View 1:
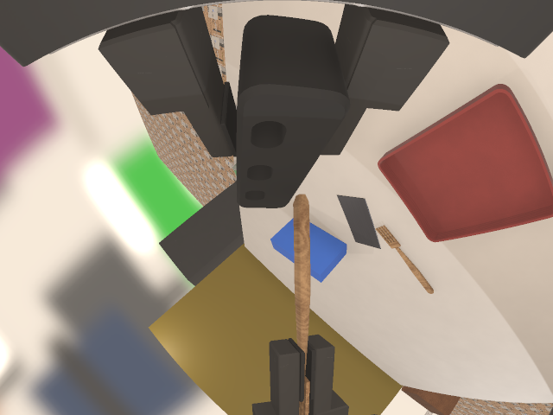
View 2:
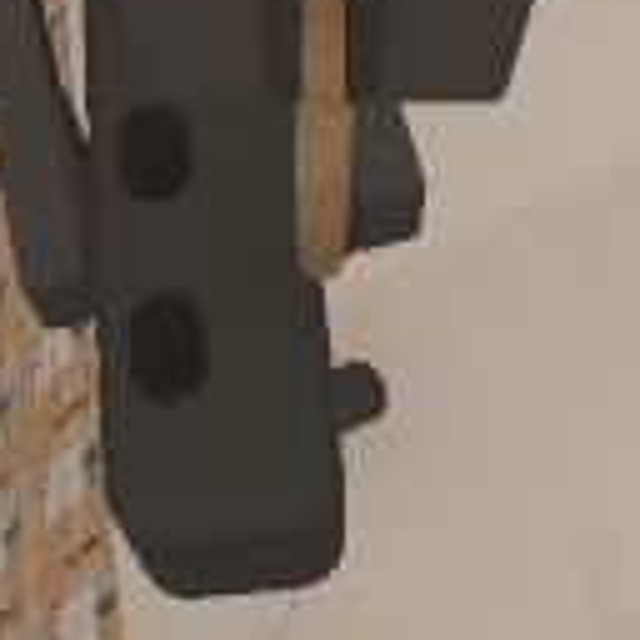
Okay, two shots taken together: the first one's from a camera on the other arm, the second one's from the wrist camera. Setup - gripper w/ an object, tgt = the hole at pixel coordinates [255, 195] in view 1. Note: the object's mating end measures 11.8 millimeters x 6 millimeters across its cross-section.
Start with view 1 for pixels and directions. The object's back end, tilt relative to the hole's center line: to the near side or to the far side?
Far side

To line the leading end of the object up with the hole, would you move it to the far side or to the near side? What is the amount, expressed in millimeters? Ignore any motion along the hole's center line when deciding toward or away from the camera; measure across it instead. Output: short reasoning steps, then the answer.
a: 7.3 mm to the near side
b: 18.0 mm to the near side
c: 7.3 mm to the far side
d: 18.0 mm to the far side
View 1: leading end at [300, 195], hole at [255, 195]
View 2: leading end at [322, 247], hole at [167, 347]
Let g be the gap along the axis, d the offset away from view 1's camera, and s the offset to the right in view 1
s ≈ 23.8 mm
In view 1 it looks -0.2 mm out along the axis: 0.95 g + 0.31 d - 0.03 s = -0.2
In view 2 it looks 6.4 mm out along the axis: 0.39 g - 0.92 d - 0.06 s = 6.4
Solving: g = 2.9 mm, d = -7.3 mm
Answer: c

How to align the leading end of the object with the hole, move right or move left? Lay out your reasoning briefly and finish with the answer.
Leading end at [300, 195], hole at [255, 195]
Gap along the axis ≈ 2.9 mm
Pushed straight in, it lands at [300, 189]
Its miss has a component of 45.4 px right
Scale that way ≈ 1.91 px/mm
Offset = 45.4 / 1.91 = 23.8 mm
Answer: Left

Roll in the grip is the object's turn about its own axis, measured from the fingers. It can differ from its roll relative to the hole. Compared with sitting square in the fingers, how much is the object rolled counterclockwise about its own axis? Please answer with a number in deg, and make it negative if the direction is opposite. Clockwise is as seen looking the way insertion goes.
0
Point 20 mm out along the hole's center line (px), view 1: [255, 232]
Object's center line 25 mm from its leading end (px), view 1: [301, 244]
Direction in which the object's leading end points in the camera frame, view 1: [-0.02, -0.99, 0.12]
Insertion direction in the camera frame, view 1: [-0.03, -0.96, 0.27]
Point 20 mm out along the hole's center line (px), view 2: [147, 286]
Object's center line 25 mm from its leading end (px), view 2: [322, 185]
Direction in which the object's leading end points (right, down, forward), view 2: [0.02, 0.19, 0.98]
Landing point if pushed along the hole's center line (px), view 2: [322, 256]
